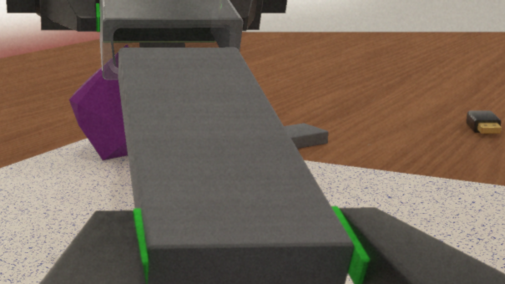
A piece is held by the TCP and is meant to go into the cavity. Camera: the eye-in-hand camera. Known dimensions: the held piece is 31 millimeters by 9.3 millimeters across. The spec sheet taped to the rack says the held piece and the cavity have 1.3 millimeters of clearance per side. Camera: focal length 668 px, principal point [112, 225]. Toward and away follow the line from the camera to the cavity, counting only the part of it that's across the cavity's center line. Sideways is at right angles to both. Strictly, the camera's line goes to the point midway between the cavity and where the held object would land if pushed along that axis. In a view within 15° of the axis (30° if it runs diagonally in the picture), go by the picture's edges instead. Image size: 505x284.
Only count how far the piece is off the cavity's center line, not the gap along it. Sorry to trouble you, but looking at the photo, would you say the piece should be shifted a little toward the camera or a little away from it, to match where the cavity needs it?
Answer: away
